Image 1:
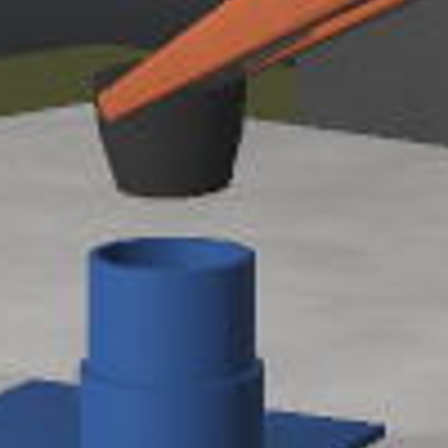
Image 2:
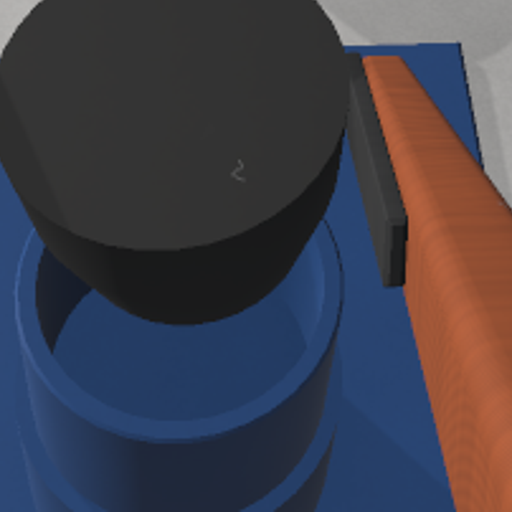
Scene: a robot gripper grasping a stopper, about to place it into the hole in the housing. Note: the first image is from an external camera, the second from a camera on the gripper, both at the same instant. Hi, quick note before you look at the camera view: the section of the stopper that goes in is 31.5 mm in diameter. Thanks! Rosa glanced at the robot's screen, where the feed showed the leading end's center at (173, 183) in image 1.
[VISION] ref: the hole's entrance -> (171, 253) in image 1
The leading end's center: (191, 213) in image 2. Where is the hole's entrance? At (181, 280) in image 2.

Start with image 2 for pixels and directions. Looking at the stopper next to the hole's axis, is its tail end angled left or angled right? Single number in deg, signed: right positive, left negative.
-5

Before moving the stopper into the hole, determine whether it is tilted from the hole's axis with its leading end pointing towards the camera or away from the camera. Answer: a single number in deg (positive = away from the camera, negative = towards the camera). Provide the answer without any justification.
1
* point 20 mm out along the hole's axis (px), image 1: (170, 162)
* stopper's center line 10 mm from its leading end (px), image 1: (171, 139)
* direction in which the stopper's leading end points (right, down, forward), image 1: [0.03, 0.95, 0.32]
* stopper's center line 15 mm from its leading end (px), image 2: (179, 138)
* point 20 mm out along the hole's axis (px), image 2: (182, 188)
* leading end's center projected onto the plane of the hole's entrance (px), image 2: (190, 281)
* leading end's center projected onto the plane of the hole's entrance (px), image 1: (174, 252)

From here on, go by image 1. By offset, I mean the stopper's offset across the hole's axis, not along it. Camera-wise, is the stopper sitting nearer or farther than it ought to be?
farther

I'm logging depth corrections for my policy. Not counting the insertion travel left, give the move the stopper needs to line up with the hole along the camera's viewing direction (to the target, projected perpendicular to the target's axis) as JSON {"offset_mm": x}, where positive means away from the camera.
{"offset_mm": -0.8}
